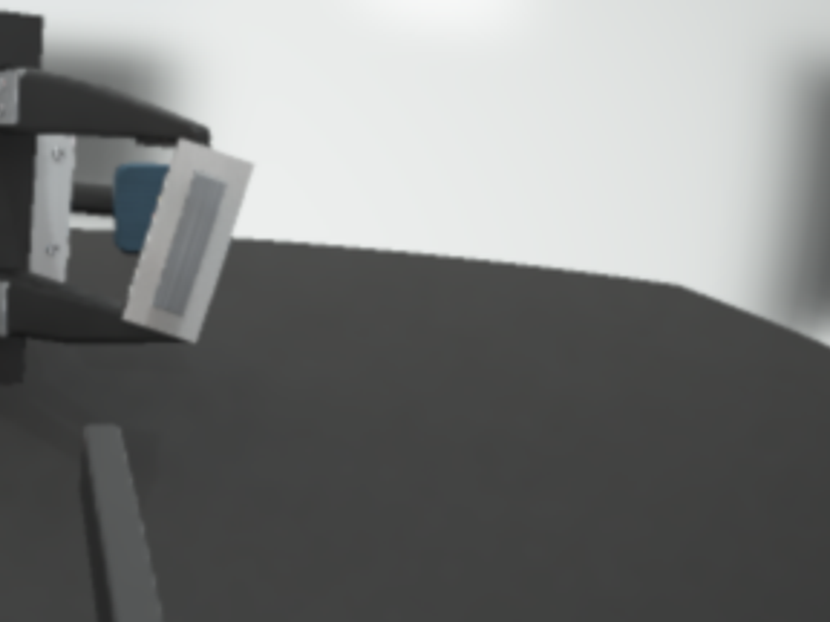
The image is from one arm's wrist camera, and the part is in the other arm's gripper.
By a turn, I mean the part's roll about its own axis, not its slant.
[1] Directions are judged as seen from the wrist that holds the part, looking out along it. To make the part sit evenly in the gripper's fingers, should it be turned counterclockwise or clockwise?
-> clockwise
